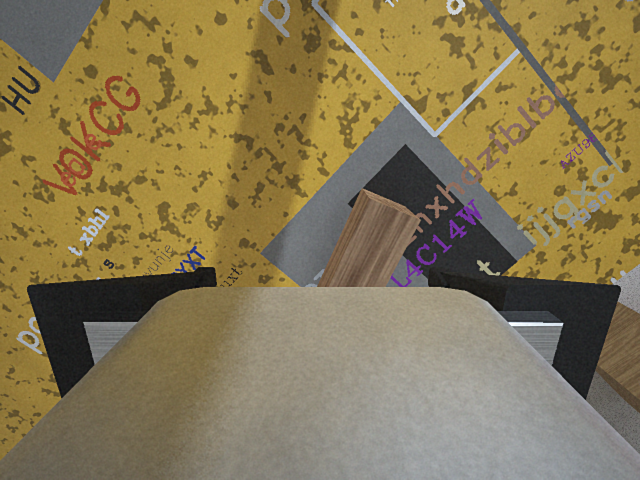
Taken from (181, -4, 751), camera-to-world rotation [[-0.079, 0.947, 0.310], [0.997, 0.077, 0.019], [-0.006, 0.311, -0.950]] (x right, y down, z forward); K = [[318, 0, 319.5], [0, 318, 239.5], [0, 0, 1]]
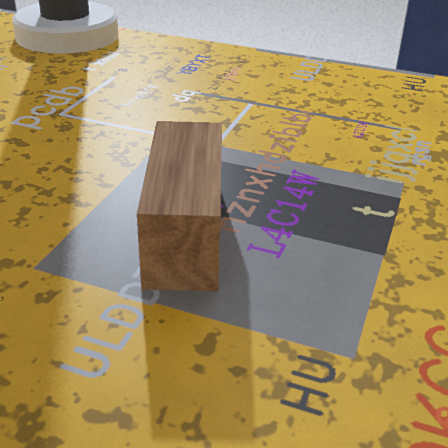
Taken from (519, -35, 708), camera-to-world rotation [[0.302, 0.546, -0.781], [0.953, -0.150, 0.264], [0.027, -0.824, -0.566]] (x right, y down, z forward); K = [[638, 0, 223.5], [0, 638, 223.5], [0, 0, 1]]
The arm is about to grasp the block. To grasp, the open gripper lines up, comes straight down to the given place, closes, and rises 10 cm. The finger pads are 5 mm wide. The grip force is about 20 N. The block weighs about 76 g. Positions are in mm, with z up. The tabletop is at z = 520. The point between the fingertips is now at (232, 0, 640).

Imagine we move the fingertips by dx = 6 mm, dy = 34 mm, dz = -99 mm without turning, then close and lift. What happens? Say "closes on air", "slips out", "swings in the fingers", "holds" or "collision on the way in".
holds
